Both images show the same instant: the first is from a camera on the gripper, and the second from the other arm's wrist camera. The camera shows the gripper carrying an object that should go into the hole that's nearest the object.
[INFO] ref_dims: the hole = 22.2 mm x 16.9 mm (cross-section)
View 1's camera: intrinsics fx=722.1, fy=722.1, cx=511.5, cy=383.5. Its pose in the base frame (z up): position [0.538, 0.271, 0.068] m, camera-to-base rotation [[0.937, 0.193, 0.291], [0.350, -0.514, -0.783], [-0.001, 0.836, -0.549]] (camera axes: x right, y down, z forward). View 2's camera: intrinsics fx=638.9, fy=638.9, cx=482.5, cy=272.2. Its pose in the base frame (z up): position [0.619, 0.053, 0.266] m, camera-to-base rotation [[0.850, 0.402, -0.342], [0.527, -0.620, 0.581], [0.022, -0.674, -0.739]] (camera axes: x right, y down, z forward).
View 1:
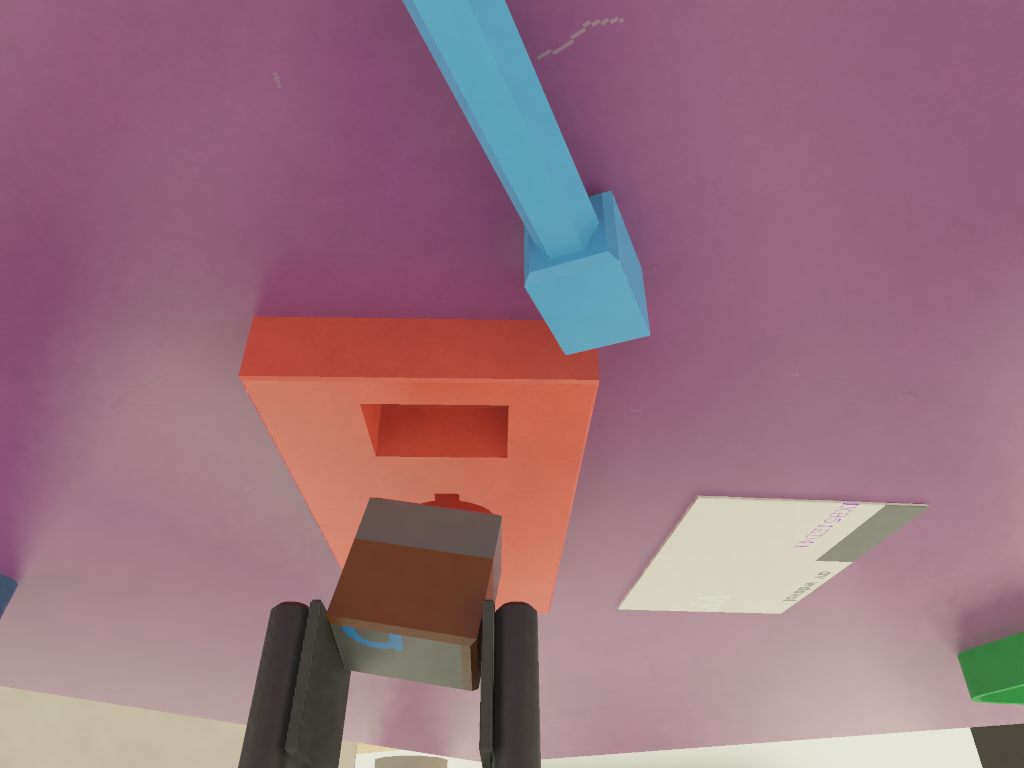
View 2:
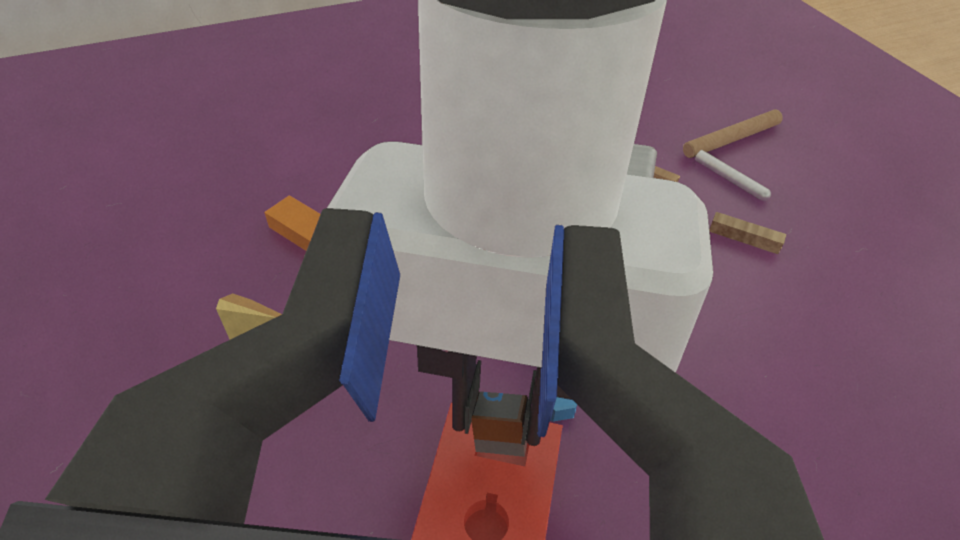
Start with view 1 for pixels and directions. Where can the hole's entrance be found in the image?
[438, 432]

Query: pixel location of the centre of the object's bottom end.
[439, 531]

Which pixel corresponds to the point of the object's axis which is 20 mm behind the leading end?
[405, 653]

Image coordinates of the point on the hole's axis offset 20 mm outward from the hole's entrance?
[430, 553]

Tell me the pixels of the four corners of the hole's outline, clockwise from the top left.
[359, 403], [508, 405], [507, 457], [375, 456]

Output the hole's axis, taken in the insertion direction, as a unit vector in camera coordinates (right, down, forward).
[0.00, -0.84, 0.55]

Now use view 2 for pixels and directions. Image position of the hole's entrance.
[503, 443]

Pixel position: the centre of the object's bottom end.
[503, 441]

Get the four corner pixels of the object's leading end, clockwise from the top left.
[484, 427], [527, 431], [523, 456], [477, 451]

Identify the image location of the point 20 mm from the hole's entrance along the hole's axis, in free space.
[505, 420]

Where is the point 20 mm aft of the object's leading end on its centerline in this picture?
[499, 406]

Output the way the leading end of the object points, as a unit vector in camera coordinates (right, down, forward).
[0.09, 0.84, 0.54]

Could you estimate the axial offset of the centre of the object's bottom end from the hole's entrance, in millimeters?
14 mm

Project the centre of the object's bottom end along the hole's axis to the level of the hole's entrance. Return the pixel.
[501, 457]

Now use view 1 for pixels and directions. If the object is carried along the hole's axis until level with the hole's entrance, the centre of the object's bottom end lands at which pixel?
[443, 451]

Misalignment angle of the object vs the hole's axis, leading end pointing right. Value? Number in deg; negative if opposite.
10

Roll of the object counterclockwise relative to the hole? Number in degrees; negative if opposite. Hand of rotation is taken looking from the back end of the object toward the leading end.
1

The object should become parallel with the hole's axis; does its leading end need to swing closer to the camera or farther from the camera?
Closer

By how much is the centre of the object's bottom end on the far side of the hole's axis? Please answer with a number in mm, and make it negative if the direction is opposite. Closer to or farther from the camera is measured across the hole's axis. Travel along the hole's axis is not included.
6

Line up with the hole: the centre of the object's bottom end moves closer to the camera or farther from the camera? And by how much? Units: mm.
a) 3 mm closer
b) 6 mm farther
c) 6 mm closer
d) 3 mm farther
c
